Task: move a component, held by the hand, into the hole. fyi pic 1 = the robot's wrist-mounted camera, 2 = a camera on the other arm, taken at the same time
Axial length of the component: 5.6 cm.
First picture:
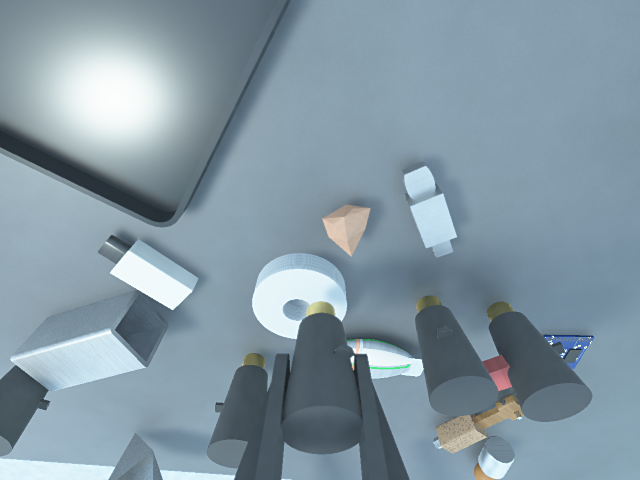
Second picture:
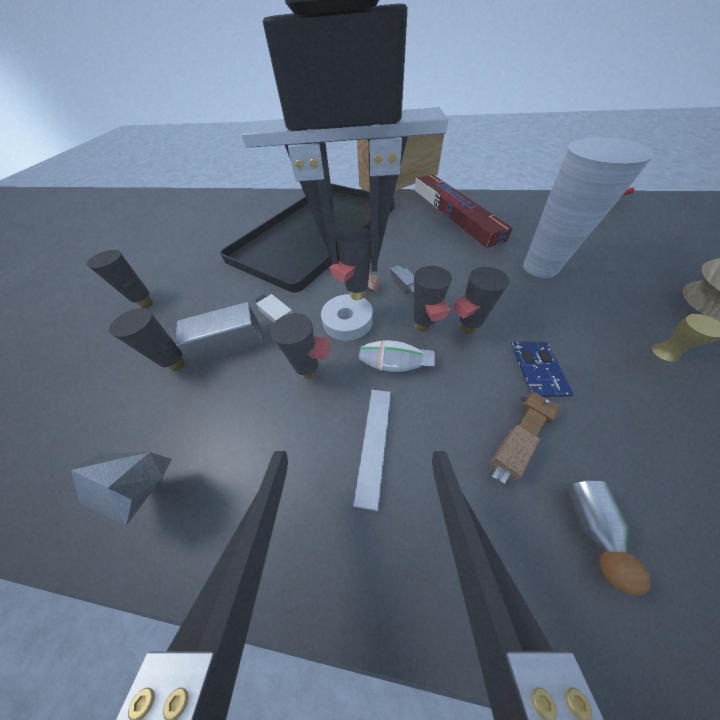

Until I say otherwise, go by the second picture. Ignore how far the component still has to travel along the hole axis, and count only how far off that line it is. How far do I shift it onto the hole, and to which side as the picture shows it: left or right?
13.1 mm to the left

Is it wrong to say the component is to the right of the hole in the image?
No

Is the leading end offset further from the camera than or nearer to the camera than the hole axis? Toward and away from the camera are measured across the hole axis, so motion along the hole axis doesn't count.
Further

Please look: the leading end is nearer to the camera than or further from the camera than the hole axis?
Further

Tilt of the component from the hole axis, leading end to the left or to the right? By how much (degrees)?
Left, 1°

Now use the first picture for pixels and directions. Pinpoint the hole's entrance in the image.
(297, 310)

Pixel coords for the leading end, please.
(320, 311)

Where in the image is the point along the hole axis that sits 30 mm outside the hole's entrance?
(293, 359)

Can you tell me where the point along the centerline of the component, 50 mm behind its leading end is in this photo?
(322, 414)

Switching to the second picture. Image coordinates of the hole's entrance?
(345, 313)

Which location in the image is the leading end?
(357, 295)

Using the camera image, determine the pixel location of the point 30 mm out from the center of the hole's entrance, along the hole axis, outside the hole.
(341, 287)

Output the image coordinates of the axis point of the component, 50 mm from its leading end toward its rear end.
(354, 243)

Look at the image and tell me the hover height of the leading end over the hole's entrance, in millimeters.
11.5 mm

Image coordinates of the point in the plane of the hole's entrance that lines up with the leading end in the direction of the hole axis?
(358, 305)

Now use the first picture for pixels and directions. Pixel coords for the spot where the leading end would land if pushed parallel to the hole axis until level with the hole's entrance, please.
(320, 294)

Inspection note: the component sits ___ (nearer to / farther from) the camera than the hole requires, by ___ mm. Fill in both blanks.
Nearer to, 11.1 mm

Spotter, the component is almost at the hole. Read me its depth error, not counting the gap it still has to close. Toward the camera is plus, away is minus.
+11.1 mm

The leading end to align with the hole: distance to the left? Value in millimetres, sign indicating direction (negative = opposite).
11.5

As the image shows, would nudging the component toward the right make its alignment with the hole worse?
Yes
